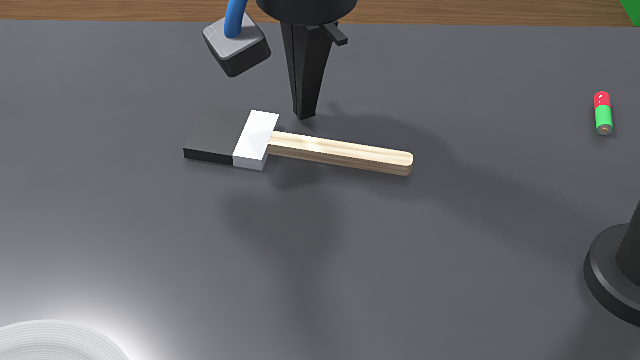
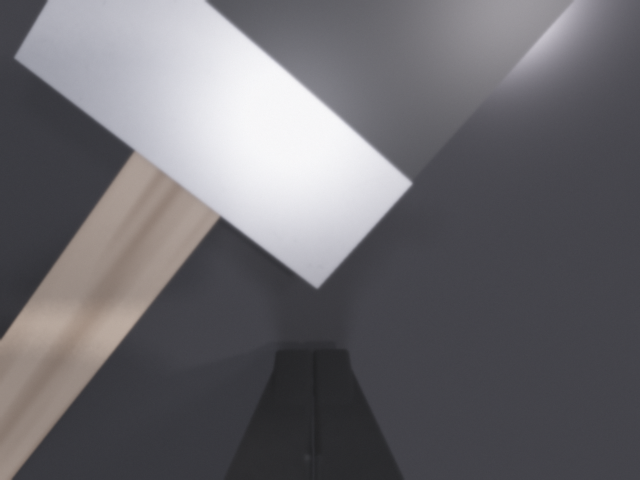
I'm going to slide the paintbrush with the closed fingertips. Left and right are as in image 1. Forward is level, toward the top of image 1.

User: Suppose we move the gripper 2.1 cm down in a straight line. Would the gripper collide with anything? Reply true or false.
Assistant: true
